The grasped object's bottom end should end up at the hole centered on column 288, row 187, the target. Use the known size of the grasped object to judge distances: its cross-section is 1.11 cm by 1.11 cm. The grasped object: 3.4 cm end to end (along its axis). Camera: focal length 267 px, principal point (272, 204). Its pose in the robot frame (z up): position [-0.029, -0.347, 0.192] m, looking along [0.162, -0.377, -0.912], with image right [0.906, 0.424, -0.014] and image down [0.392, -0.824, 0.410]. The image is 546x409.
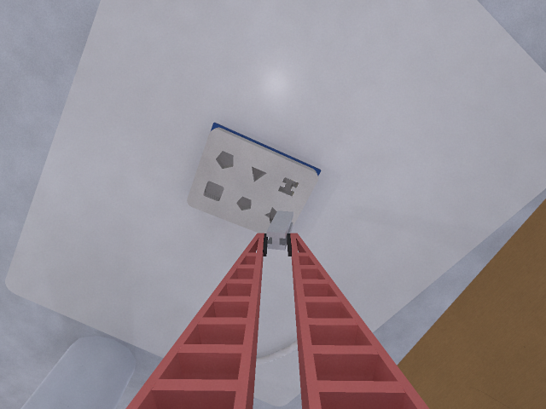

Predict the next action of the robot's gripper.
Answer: Tilt the grasped object's tail end 11 degrees to the right and 5 degrees away from the viewer, pivoting on its tip. Twist it 24 degrees clockwise, as seen from its tail end. Move the grasped object 4.2 mm to the right and 12.8 mm toward the viewer. Then guide it straight in.
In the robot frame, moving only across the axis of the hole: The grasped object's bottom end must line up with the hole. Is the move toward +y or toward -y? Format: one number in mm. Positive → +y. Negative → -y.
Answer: 13.2
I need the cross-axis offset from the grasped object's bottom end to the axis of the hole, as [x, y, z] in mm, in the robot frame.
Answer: [-2.9, 13.2, 0.0]
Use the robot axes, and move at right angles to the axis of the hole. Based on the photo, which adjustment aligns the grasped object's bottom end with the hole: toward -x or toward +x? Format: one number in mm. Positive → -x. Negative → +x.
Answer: 2.9
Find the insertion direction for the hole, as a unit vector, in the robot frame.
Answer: [0.00, 0.00, -1.00]
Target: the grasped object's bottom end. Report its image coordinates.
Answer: (285, 218)
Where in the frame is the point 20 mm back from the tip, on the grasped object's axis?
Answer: (280, 230)
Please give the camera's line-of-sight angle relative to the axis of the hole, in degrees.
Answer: 21
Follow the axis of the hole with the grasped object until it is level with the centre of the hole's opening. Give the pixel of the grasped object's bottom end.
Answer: (284, 202)
